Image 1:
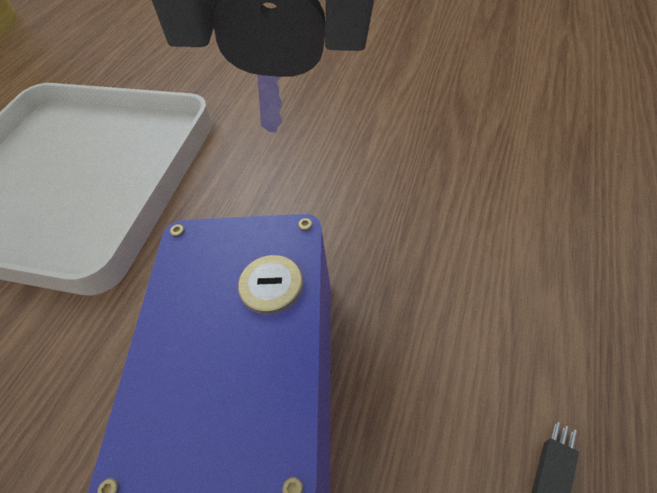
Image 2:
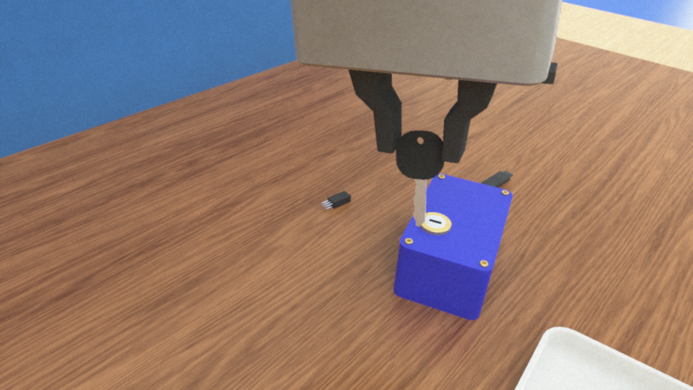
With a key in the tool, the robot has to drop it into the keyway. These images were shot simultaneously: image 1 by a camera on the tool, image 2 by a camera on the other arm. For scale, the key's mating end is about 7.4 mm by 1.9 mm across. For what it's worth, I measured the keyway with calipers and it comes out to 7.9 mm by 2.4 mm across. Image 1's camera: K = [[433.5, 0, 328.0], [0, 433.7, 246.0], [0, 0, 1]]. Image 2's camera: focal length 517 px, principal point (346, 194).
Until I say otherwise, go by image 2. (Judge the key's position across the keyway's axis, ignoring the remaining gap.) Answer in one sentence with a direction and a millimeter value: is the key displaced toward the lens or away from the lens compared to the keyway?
It is displaced 40 mm toward the lens.
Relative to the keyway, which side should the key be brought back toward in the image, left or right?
Right
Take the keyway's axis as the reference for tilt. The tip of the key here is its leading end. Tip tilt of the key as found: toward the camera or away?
As found, the tip is tilted 18° toward the camera.
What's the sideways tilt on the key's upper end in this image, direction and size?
Left, 8°
